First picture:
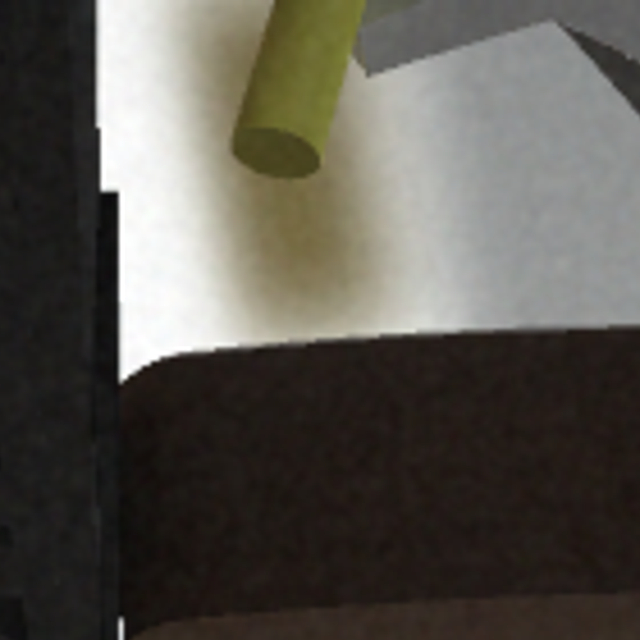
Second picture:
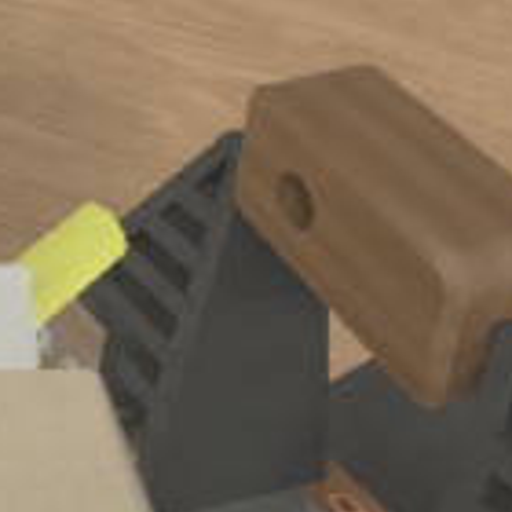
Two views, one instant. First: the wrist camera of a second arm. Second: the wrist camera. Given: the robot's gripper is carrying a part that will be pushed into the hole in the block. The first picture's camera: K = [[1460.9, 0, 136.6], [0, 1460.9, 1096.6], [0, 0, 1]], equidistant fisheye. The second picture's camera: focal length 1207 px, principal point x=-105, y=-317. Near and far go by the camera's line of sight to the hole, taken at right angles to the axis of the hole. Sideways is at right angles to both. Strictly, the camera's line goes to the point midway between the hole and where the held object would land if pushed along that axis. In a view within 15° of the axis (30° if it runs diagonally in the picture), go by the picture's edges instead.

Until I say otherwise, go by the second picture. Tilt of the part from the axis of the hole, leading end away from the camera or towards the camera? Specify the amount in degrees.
5.3 degrees away

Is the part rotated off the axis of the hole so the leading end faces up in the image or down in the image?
Up

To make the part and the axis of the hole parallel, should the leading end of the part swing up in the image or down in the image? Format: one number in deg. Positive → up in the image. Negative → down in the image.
-20.0

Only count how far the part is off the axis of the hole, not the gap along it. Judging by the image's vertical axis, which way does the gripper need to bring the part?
Down

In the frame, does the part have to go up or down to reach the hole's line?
It has to go down in the frame.
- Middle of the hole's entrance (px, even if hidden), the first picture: x=334, y=425
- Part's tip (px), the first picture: x=274, y=153
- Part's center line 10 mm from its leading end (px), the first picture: x=309, y=38
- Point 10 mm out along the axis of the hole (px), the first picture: x=318, y=287
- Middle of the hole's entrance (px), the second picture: x=294, y=200
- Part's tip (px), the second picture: x=103, y=229
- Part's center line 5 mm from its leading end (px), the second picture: x=69, y=257
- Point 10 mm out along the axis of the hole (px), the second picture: x=216, y=221
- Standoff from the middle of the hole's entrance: 22.6 mm
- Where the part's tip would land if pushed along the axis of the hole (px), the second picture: x=286, y=183
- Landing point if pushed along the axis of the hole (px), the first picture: x=305, y=437

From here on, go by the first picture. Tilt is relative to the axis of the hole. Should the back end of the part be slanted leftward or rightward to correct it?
It should be slanted leftward.

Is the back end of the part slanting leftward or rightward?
It slants rightward.
